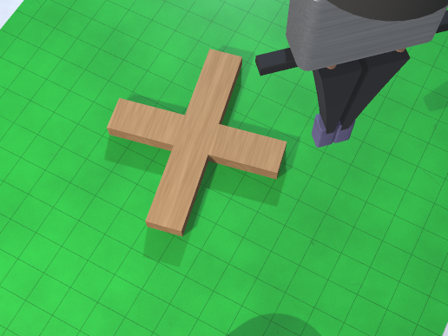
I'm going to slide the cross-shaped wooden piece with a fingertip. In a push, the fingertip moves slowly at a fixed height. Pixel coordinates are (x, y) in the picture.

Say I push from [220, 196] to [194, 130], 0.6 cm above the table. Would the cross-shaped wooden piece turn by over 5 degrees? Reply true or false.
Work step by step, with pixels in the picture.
In the picture, it goes mostly up.
The center of mass is at [196, 138].
The push's line passes through the center of mass.
Pushing up, through the center of mass, slides it with almost no turn.
Answer: false
